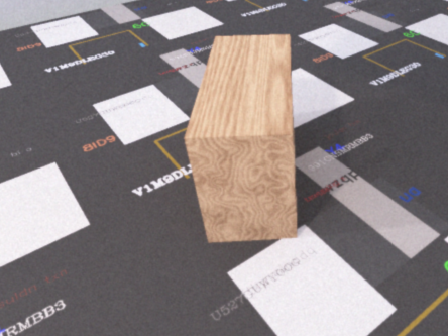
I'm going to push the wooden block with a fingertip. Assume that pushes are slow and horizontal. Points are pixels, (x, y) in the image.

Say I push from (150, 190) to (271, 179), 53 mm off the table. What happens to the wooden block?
It slides, and turns counterclockwise by about 30° (seen from above).
